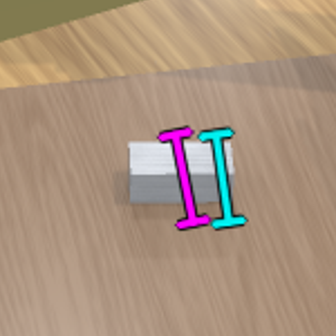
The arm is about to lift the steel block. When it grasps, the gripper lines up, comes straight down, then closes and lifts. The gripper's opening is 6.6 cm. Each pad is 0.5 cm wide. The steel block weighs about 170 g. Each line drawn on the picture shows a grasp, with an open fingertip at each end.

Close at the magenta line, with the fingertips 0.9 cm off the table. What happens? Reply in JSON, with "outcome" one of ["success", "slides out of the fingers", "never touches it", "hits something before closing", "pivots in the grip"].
{"outcome": "success"}
